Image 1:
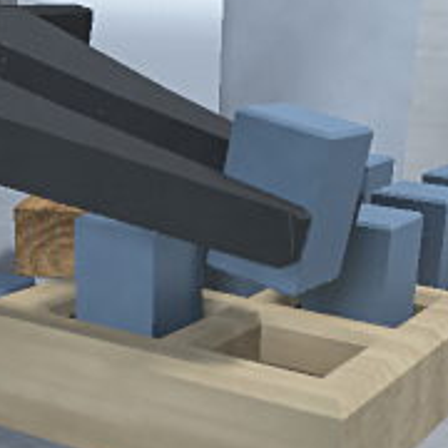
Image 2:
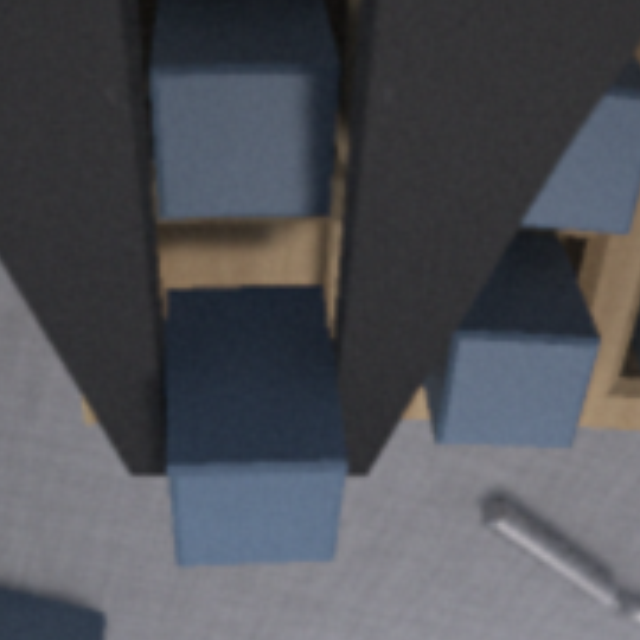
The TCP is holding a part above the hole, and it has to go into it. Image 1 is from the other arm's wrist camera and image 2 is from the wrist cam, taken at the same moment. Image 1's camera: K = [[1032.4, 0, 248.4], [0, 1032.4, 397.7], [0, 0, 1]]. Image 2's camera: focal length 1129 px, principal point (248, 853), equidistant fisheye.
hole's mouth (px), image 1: (287, 340)
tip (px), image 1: (273, 273)
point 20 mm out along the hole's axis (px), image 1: (296, 206)
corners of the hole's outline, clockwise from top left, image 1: (199, 344), (262, 313), (370, 336), (316, 372)
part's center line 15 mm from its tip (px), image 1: (295, 173)
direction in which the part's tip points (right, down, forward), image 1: [-0.20, 0.89, 0.42]
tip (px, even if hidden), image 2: (243, 334)
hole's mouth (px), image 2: (242, 305)
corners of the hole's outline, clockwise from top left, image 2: (146, 232), (336, 230), (327, 373), (156, 376)
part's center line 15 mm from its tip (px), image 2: (252, 451)
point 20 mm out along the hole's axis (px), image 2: (246, 424)
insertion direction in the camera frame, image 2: [-0.02, -0.88, 0.47]
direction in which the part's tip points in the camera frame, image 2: [-0.05, -0.94, 0.33]
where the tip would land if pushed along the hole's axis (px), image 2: (242, 281)
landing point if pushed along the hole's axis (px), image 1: (269, 336)
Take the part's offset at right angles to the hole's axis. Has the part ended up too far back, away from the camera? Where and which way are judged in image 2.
No
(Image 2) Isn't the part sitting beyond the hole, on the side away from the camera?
No
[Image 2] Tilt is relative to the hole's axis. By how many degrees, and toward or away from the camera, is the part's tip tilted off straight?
9 degrees, toward the camera.
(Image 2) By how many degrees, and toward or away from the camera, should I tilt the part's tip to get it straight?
9 degrees, away from the camera.
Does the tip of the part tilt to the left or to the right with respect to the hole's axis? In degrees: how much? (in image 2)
1° left
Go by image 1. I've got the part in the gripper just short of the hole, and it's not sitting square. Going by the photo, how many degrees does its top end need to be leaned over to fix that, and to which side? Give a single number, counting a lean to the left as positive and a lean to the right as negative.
9°
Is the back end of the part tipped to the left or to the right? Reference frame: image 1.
right
